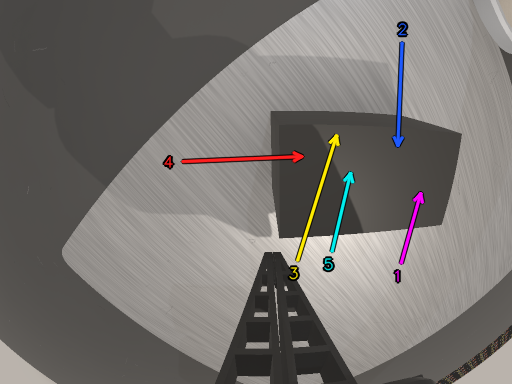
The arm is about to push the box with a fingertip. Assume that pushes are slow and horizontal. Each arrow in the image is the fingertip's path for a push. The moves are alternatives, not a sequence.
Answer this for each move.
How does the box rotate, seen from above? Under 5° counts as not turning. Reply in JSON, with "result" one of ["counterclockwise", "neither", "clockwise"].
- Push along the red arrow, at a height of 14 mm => {"result": "neither"}
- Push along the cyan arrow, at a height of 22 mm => {"result": "neither"}
